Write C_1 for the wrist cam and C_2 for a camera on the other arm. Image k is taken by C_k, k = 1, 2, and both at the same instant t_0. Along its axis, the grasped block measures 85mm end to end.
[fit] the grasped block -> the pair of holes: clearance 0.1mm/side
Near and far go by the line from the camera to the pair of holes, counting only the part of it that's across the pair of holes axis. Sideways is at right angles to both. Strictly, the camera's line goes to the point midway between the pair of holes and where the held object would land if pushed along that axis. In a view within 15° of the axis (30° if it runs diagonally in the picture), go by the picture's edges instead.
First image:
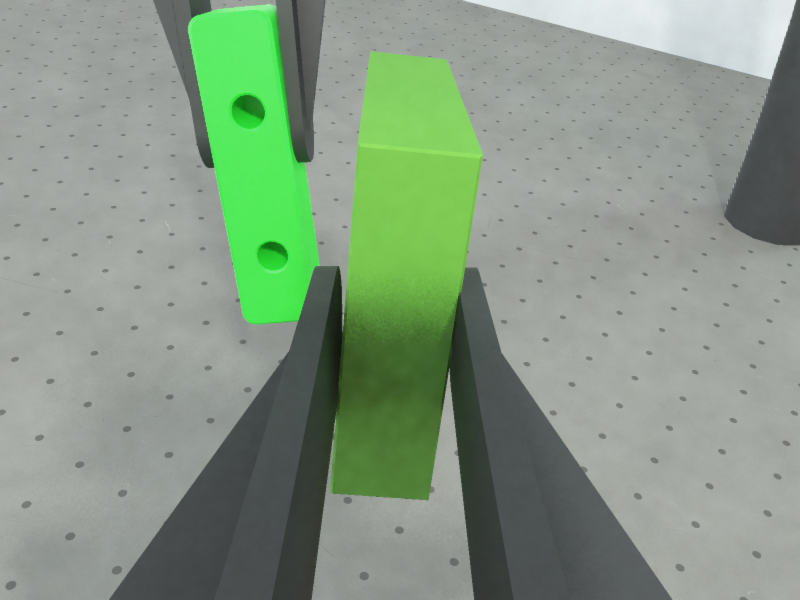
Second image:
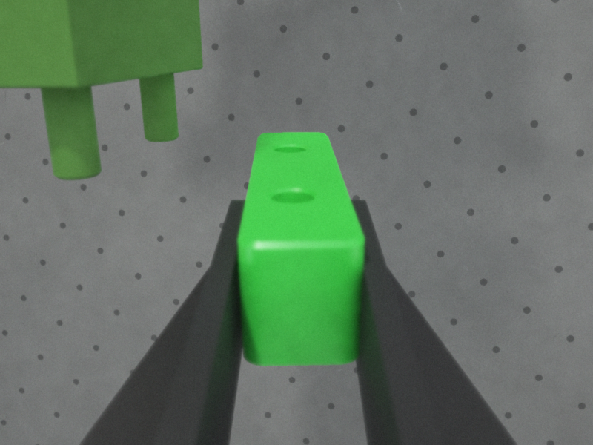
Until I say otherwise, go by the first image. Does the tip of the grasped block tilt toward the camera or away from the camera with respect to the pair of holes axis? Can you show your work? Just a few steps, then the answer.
Tip at (394, 165)
50 mm back along its center line: (395, 247)
If it were straight, that would be at (392, 234)
The difference has a component of 11.0 px away from the camera
At about 5.17 px/mm, that's 11.0 / 5.17 = 2.1 mm
Its tail end leans asin(2.1 / 50) = 2° that way, so its tip points toward the camera
So: toward
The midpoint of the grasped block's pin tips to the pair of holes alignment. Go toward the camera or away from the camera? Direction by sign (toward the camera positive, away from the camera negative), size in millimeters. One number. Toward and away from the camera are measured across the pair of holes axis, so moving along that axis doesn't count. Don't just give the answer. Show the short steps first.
The first image: tip at (394, 165), pair of holes at (260, 187)
The second image: tip at (126, 154), pair of holes at (291, 168)
Let g be the gap along the axis, d the offset away from the first image's camera, and s the offset to the right in the first image
s ≈ 29.3 mm
In the first image it looks -21.6 mm out along the axis: 0.33 g + 0.92 d - 0.22 s = -21.6
In the second image it looks 3.0 mm out along the axis: 0.96 g + 0.24 d + 0.11 s = 3.0
Solving: g = 4.3 mm, d = -18.0 mm
So: -18.0
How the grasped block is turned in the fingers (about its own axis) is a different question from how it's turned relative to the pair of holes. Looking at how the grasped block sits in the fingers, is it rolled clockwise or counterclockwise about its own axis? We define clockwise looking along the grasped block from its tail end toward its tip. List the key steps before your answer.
Across its tip, its midline runs from (378, 164) to (410, 167)
Square in the fingers, that would run from (378, 165) to (410, 165)
So it's rolled about 5° clockwise
So: clockwise
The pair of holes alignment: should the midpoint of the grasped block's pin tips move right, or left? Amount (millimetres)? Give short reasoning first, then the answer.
Tip at (394, 165), pair of holes at (260, 187)
Gap along the axis ≈ 4.3 mm
Pushed straight in, it lands at (394, 161)
Its miss has a component of 118.5 px right
Scale that way ≈ 4.05 px/mm
Offset = 118.5 / 4.05 = 29.3 mm
So: 29.3 mm left
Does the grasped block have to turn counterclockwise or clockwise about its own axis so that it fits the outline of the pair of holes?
counterclockwise
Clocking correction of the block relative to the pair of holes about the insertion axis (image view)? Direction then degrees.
CCW 11 deg
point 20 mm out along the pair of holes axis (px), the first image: (245, 212)
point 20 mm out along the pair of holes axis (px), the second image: (290, 74)
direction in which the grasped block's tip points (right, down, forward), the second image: [0.01, 0.95, 0.31]
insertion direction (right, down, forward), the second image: [0.00, 0.93, 0.35]
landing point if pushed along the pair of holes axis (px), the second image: (128, 174)
